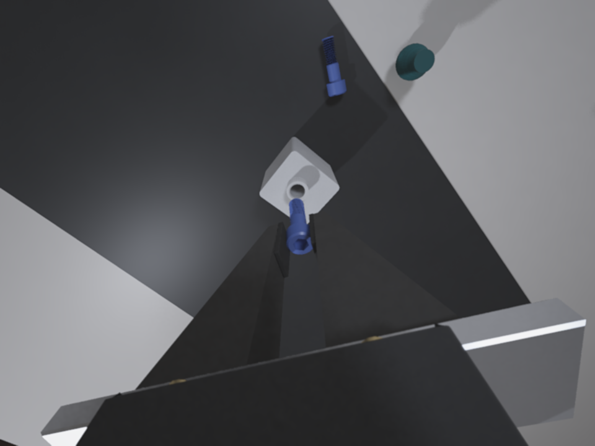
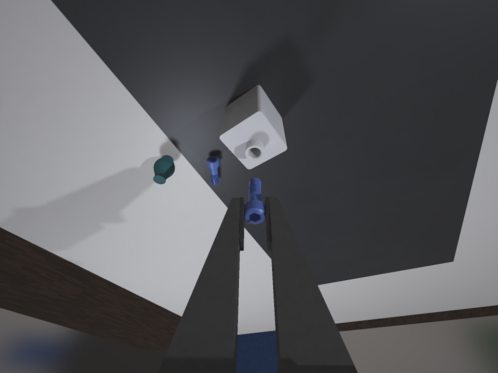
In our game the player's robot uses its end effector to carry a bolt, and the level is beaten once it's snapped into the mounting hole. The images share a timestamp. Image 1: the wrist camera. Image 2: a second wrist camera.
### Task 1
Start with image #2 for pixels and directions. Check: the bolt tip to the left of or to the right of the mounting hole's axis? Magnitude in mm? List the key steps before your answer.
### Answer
Leading end at [254, 182], mounting hole at [254, 153]
Gap along the axis ≈ 27.0 mm
Pushed straight in, it lands at [254, 157]
Its miss has a component of 0.1 px to the right
Scale that way ≈ 1.34 px/mm
Offset = 0.1 / 1.34 = 0.1 mm
So: 0.1 mm right
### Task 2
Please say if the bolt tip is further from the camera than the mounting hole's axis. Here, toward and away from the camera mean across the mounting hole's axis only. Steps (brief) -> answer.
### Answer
Image #2: leading end at [254, 182], mounting hole at [254, 153]
Image #1: leading end at [296, 204], mounting hole at [297, 191]
Let g be the gap along the axis, d the offset away from image #2's camera, and s the offset to the right in image #2
s ≈ 0.1 mm
In image #2 it looks 19.0 mm out along the axis: 0.6 g + 0.8 d = 19.0
In image #1 it looks 6.5 mm out along the axis: 0.36 g - 0.9 d + 0.24 s = 6.5
Solving: g = 26.9 mm, d = 3.6 mm
So: yes
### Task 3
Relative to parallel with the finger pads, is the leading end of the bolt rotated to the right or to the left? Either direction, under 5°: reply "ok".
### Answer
ok
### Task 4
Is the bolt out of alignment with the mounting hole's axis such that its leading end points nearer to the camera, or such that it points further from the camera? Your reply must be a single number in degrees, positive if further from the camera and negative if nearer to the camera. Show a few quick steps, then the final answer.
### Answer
Leading end at [254, 182]
30 mm back along its center line: [254, 213]
If it were straight, that would be at [255, 217]
The difference has a component of 4.5 px nearer to the camera
At about 1.09 px/mm, that's 4.5 / 1.09 = 4.1 mm
Its back end leans asin(4.1 / 30) = 8° that way, so its leading end points further from the camera
So: +8
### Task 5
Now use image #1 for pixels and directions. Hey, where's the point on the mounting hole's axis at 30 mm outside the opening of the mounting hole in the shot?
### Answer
[298, 212]
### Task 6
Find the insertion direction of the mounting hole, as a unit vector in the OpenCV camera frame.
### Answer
[-0.02, -0.46, 0.89]
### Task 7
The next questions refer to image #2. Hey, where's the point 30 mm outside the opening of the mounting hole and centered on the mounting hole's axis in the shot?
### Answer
[254, 181]
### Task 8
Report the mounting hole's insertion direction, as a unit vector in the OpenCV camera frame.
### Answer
[0.01, -0.70, 0.71]
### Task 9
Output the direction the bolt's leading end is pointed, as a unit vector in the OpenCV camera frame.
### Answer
[0.02, -0.60, 0.80]
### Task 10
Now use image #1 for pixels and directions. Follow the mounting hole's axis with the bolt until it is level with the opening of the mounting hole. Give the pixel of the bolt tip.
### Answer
[295, 186]
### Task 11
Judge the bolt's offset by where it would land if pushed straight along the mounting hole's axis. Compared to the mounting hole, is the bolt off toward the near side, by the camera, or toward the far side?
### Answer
Toward the near side, 3.5 mm.
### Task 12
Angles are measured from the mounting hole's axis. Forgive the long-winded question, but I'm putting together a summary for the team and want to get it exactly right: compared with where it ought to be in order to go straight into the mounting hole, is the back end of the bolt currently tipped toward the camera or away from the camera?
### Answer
Away
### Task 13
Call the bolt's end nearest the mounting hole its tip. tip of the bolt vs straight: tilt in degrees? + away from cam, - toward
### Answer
-7°
